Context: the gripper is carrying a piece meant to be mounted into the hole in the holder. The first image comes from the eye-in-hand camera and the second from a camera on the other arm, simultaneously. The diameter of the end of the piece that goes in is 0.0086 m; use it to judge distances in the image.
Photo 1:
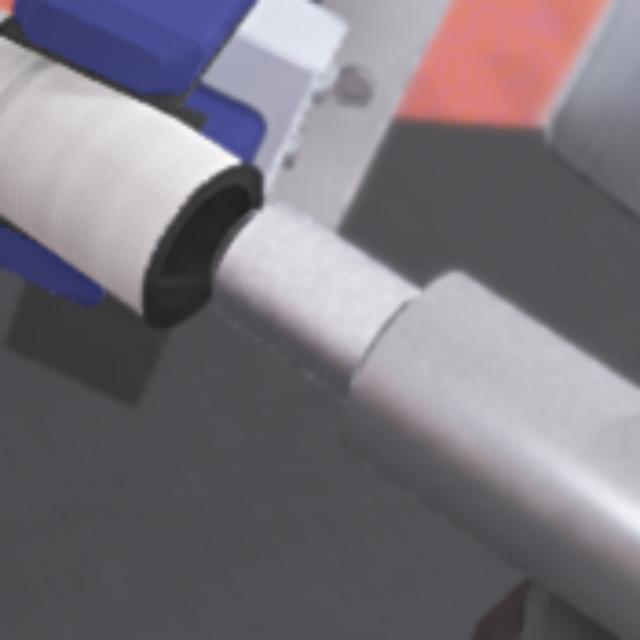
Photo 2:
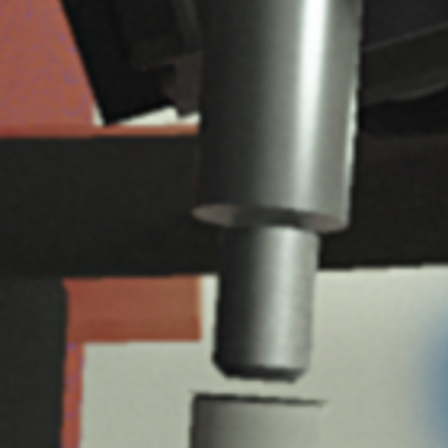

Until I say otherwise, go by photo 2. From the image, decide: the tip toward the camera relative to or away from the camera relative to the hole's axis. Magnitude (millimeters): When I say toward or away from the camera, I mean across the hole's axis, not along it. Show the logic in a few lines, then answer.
Photo 2: tip at (259, 381), hole at (258, 397)
Photo 1: tip at (239, 249), hole at (204, 246)
Let g be the gap along the axis, d the offset away from photo 2's camera, and s the offset to the right in photo 2
s ≈ 0.0 mm
In photo 2 it looks 1.4 mm out along the axis: 1.0 g + 0.02 d = 1.4
In photo 1 it looks -1.1 mm across the axis (down is positive): 0.56 d - 0.83 s = -1.1
Solving: g = 1.4 mm, d = -2.0 mm
Answer: Toward, 2.0 mm
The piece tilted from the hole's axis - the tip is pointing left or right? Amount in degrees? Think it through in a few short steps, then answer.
Tip at (259, 381)
30 mm back along its center line: (281, 31)
If it were straight, that would be at (284, 30)
The difference has a component of 2.3 px left
At about 11.74 px/mm, that's 2.3 / 11.74 = 0.2 mm
Its rear end leans asin(0.2 / 30) = 0° that way
Answer: 0°
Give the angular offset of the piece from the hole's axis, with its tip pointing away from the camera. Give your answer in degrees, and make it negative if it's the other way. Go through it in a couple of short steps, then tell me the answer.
If it were straight, the piece would be seen about 90° from end-on
It's seen about 90° from end-on
Its rear end leans 90 - 90 = 0°
Answer: 0
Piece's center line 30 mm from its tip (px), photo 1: (612, 501)
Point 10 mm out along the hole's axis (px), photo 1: (322, 325)
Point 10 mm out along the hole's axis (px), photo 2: (266, 284)
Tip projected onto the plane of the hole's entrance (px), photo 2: (258, 398)
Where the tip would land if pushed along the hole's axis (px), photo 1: (222, 238)
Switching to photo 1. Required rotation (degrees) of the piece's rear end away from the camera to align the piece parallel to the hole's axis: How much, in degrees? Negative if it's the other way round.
0
